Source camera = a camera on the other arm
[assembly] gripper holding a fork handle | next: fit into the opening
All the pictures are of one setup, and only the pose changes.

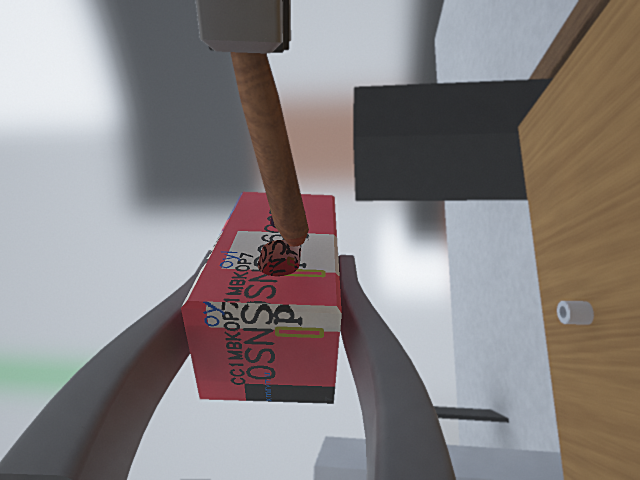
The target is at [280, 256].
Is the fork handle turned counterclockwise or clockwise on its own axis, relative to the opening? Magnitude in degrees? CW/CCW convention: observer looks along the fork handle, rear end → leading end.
counterclockwise, 22°
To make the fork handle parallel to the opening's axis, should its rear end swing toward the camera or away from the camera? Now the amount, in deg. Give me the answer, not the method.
toward, 3°
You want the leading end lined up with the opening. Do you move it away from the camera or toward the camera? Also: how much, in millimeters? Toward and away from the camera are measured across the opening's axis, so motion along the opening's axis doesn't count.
away, 2.6 mm
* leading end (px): [294, 239]
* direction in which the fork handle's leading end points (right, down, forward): [0.18, 0.87, 0.46]
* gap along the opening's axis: 7.5 mm

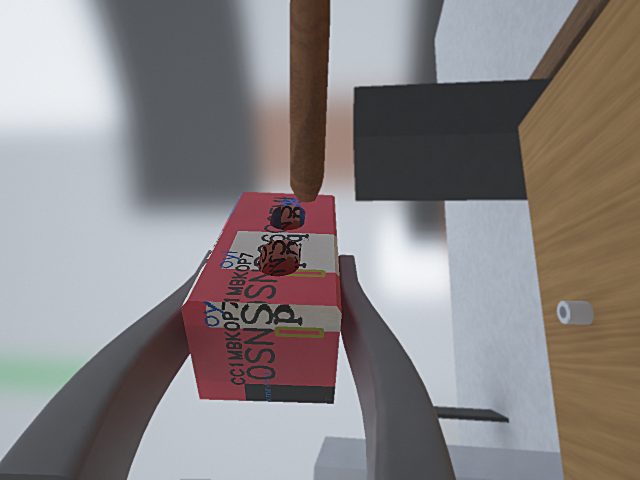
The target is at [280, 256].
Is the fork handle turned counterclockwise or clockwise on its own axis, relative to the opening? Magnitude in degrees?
clockwise, 4°
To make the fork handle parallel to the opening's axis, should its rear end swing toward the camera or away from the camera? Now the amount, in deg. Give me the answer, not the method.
toward, 3°
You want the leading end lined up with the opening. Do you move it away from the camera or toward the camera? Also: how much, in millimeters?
away, 8.1 mm
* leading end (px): [307, 195]
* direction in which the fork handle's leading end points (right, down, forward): [-0.03, 0.89, 0.46]
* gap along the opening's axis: 23.4 mm

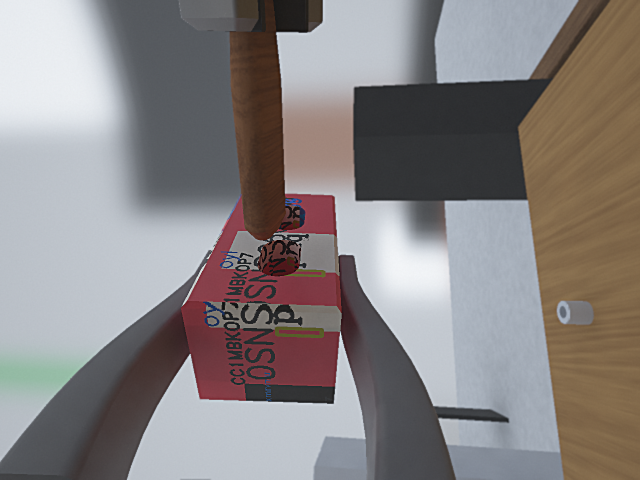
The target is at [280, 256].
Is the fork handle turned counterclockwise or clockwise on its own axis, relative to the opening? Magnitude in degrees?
clockwise, 18°
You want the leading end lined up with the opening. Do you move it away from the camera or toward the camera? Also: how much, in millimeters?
away, 3.1 mm
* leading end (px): [266, 232]
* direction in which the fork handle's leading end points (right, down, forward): [-0.02, 0.87, 0.50]
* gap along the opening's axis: 10.2 mm

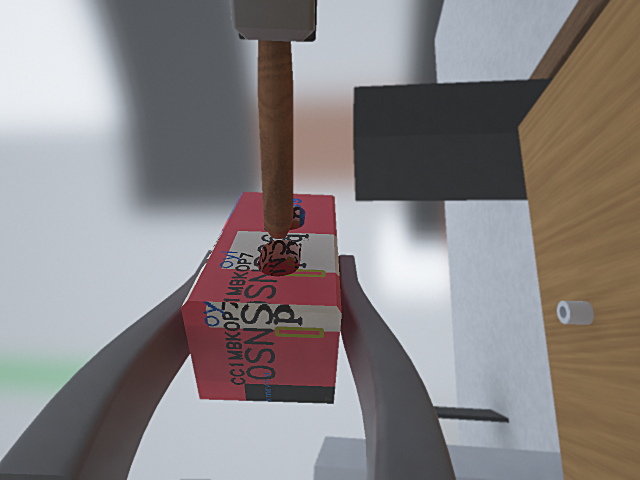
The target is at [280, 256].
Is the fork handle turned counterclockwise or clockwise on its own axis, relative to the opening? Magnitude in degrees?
0°
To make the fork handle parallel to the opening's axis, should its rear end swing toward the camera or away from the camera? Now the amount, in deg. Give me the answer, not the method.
0°
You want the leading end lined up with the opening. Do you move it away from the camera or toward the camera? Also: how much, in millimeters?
0.0 mm
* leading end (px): [279, 231]
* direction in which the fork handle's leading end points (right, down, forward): [-0.04, 0.87, 0.50]
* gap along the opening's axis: 8.8 mm

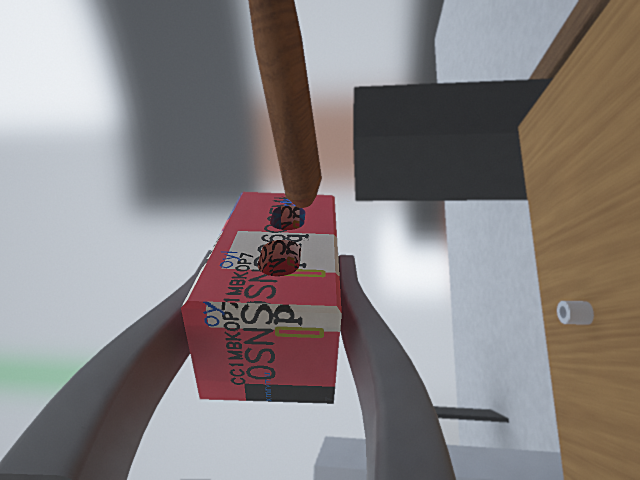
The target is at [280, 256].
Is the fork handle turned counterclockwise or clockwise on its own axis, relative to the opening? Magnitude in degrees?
clockwise, 15°
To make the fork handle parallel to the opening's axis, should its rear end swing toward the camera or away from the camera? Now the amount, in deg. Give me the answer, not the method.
away, 3°
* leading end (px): [306, 199]
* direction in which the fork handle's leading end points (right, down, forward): [0.13, 0.83, 0.54]
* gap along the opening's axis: 18.9 mm

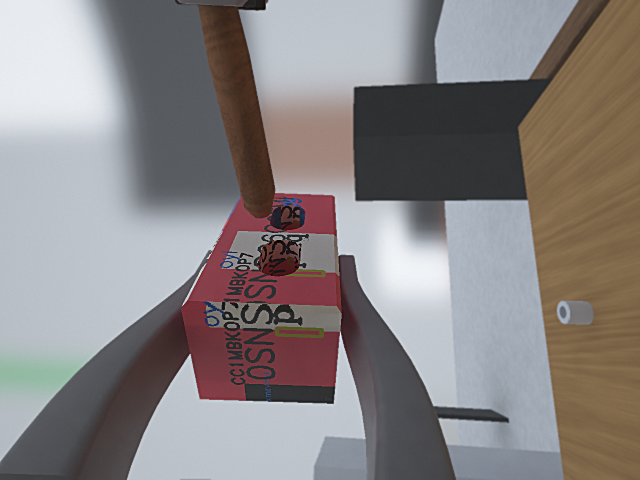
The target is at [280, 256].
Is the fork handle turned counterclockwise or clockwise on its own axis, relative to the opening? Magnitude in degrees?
0°
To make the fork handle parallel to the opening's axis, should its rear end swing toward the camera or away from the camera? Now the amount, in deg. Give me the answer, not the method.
away, 1°
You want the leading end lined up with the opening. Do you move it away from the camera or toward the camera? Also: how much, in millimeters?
toward, 1.5 mm
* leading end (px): [263, 210]
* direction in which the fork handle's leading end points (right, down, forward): [0.11, 0.84, 0.53]
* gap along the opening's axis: 14.8 mm

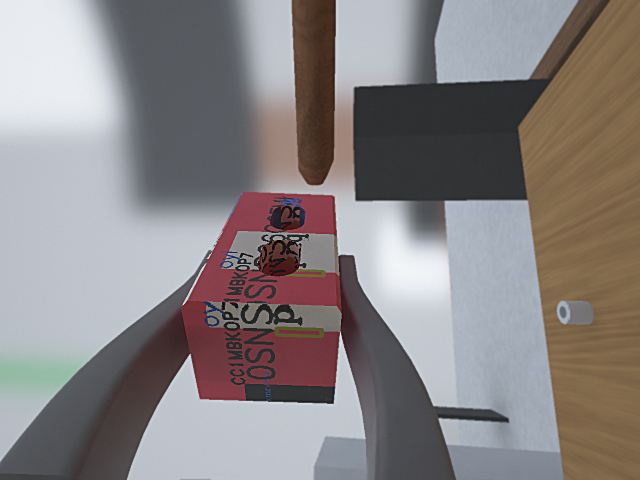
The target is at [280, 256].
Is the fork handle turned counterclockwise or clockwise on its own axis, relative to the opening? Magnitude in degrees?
clockwise, 12°
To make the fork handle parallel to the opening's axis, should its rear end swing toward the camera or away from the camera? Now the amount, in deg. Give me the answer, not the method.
away, 2°
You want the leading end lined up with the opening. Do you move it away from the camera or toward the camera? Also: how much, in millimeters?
away, 0.9 mm
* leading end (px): [317, 178]
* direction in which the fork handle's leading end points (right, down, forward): [0.01, 0.85, 0.53]
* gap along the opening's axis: 25.2 mm

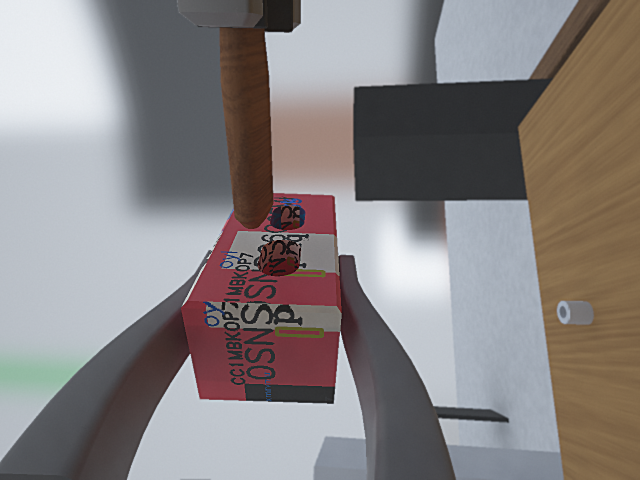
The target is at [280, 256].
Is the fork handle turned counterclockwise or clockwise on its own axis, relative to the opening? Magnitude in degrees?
clockwise, 16°
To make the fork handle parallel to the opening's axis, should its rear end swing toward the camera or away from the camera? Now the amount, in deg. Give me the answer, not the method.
away, 3°
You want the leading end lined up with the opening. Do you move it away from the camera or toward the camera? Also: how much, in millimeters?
toward, 3.3 mm
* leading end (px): [255, 221]
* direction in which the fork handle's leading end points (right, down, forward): [-0.04, 0.84, 0.55]
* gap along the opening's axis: 10.6 mm
